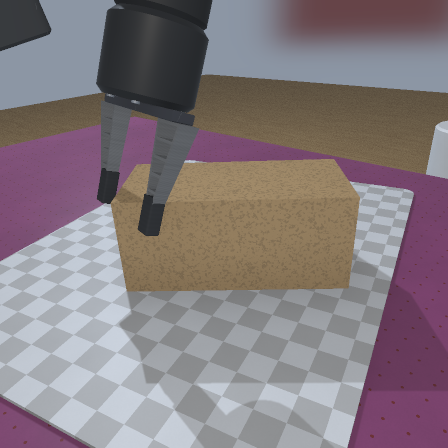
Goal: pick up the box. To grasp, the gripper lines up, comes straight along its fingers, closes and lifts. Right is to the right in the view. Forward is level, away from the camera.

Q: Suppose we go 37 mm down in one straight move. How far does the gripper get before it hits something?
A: About 19 mm
